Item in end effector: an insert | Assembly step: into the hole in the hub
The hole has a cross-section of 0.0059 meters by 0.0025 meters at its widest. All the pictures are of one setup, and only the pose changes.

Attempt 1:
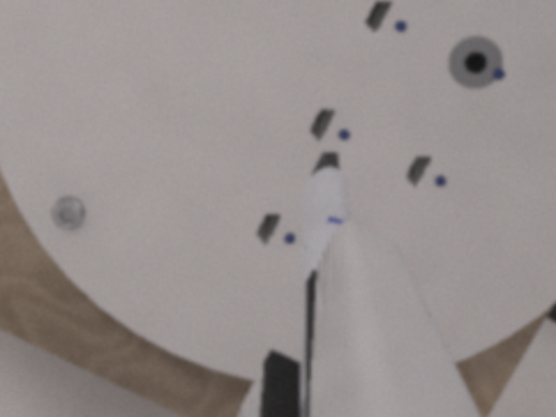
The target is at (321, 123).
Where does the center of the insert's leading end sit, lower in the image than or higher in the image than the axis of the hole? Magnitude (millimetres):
0 mm

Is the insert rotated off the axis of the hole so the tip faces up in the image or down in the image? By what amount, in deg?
0.0°

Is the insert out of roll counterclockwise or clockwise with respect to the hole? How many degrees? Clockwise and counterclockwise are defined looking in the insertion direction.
0.0°

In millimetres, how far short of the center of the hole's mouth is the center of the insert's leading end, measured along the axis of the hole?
Unclear from nearly end-on: about 18 to 40 mm. A look from the side would help.

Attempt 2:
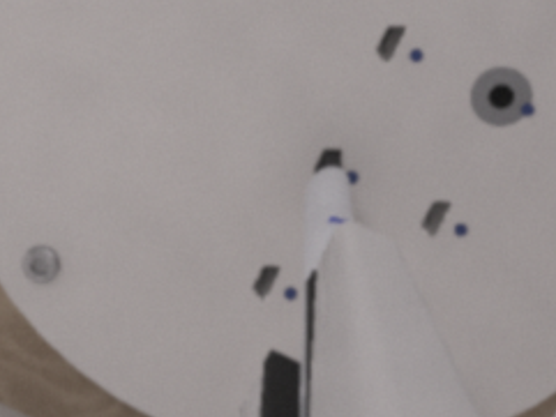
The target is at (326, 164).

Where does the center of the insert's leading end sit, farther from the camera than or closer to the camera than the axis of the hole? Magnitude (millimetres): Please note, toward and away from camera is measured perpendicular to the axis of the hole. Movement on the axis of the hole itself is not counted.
0 mm

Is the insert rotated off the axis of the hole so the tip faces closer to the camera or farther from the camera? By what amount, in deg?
0.0°

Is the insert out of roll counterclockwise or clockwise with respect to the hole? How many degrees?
0.0°

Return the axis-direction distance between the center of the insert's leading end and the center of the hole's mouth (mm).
0

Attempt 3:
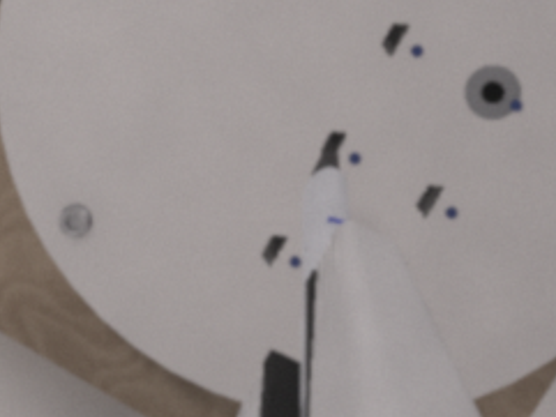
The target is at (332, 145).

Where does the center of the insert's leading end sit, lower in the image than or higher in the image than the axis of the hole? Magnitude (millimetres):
2 mm higher

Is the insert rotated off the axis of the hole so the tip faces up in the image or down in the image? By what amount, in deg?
2.9° up

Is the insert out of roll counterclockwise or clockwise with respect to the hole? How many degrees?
2.2° counterclockwise

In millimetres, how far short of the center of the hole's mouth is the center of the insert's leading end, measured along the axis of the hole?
Unclear from nearly end-on: about 14 to 36 mm. A look from the side would help.

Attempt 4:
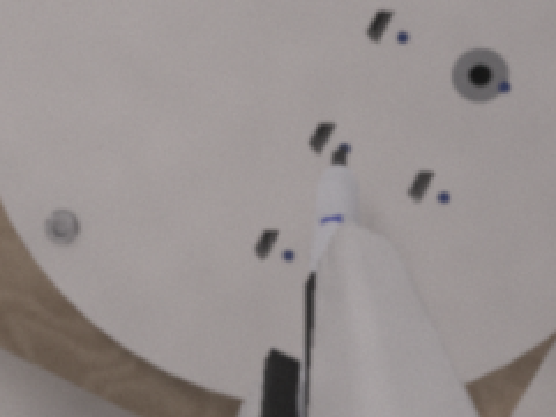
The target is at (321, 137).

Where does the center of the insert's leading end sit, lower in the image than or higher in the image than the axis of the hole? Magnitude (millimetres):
1 mm higher

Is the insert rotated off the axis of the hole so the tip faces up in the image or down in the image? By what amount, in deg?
0.9° up

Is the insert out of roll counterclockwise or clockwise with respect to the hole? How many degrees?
27.6° counterclockwise

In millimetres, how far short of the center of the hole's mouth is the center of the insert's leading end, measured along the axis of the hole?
Unclear from nearly end-on: about 12 to 33 mm. A look from the side would help.

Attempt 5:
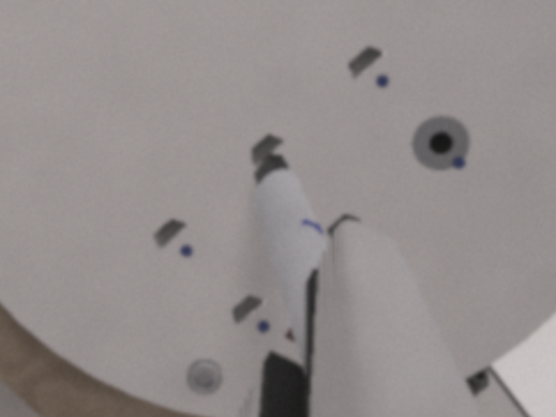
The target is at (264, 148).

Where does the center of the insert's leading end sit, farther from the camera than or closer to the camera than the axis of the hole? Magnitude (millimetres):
0 mm

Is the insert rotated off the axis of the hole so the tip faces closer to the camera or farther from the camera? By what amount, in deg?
3.4° farther

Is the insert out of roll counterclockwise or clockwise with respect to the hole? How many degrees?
13.4° counterclockwise

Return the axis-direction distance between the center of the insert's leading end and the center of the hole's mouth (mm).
9

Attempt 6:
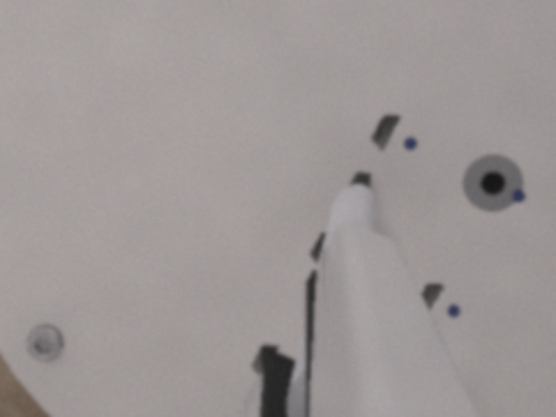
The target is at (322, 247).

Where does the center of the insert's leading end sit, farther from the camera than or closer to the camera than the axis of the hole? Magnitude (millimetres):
10 mm closer

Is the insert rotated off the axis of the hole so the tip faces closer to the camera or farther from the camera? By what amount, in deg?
3.1° farther

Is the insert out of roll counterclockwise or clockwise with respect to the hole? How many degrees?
0.0°

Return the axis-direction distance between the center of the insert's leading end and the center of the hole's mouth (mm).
3
